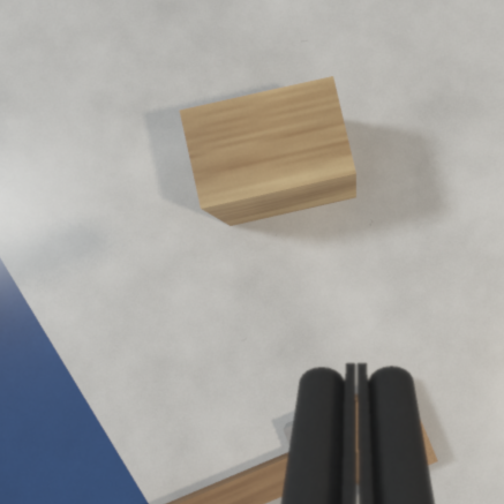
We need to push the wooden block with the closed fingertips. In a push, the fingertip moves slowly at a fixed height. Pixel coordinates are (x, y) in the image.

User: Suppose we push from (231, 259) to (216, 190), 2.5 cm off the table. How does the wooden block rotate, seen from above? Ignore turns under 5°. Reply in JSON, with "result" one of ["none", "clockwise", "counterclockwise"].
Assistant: {"result": "clockwise"}
